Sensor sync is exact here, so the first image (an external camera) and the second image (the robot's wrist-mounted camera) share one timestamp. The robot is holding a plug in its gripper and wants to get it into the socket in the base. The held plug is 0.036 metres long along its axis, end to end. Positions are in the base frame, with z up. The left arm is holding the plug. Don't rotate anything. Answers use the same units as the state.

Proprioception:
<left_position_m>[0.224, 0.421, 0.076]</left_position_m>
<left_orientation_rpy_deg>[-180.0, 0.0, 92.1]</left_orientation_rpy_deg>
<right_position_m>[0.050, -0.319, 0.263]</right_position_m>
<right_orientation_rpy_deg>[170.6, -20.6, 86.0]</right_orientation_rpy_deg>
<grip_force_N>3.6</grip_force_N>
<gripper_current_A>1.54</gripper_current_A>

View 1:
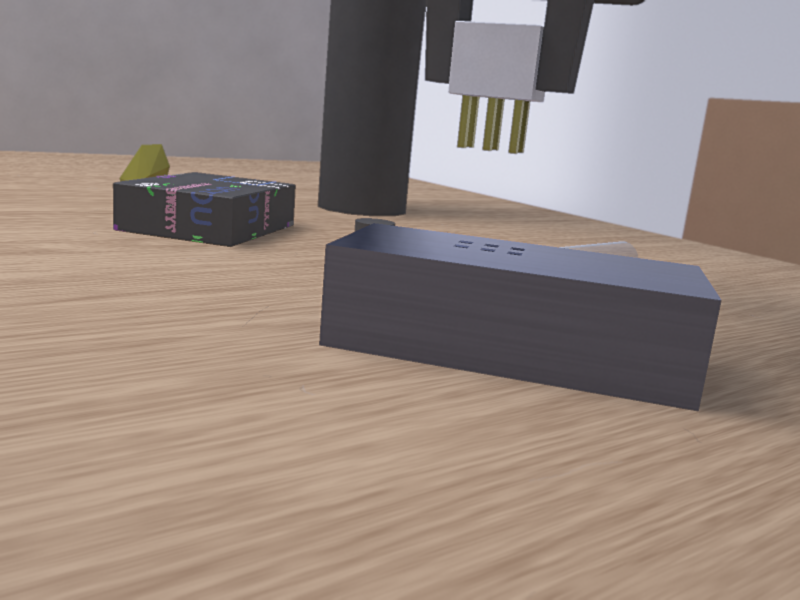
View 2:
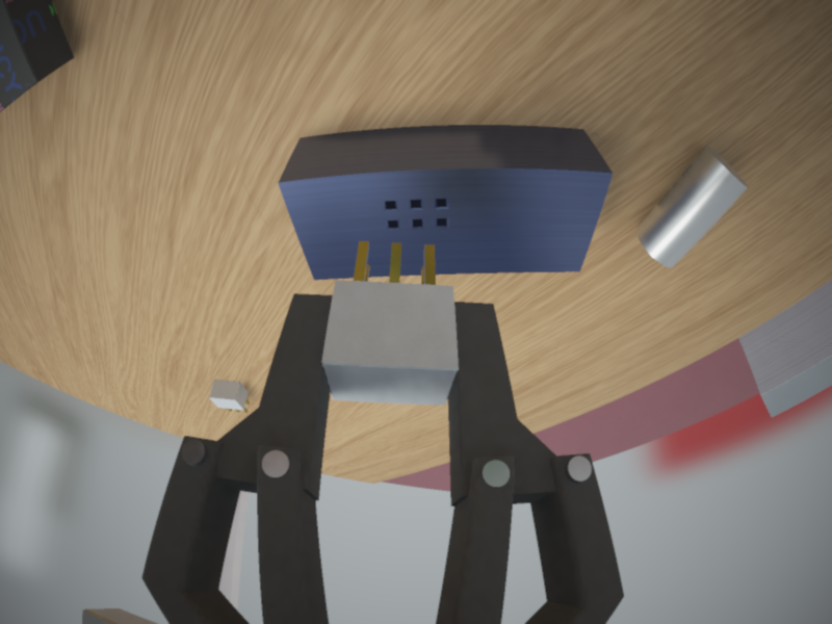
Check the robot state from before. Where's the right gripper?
[0.050, -0.319, 0.263]

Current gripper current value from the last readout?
1.54 A
